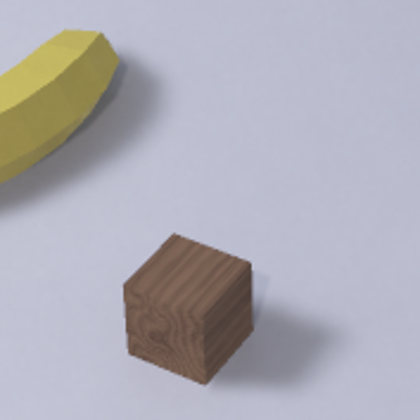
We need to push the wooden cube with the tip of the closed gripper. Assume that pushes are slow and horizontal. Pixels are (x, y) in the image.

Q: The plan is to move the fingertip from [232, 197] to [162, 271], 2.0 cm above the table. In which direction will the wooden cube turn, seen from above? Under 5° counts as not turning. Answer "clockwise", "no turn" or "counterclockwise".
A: counterclockwise
